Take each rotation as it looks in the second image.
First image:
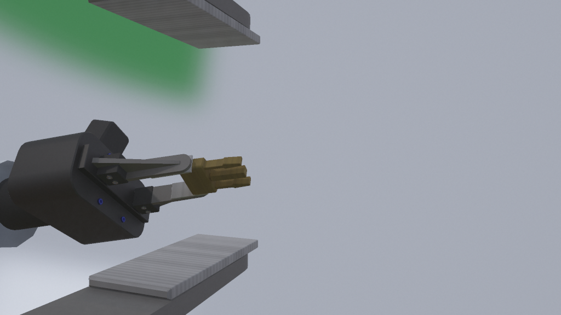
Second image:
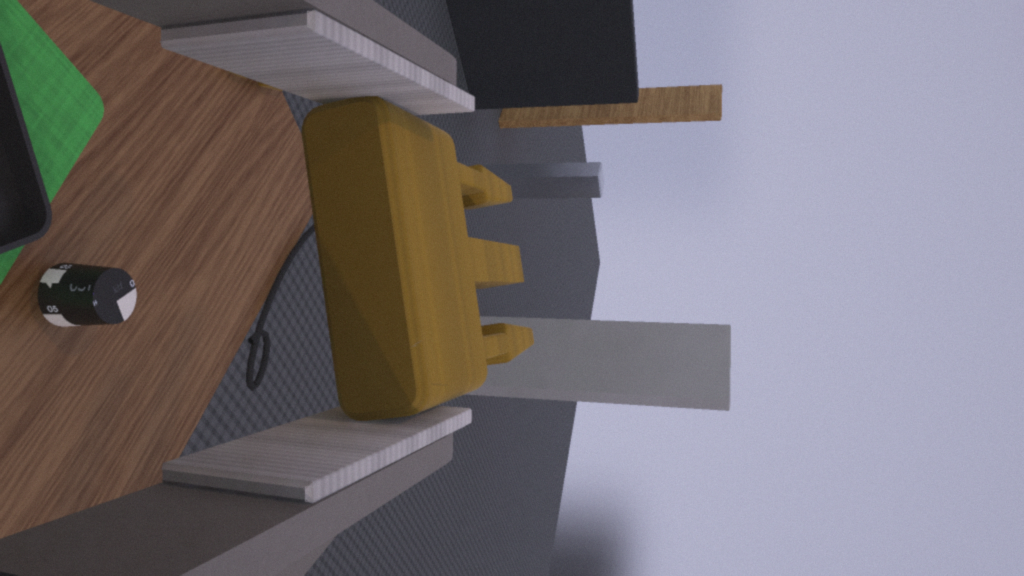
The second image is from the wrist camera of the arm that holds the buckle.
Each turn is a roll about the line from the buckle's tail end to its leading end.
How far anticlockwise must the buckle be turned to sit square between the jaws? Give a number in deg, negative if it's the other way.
-10
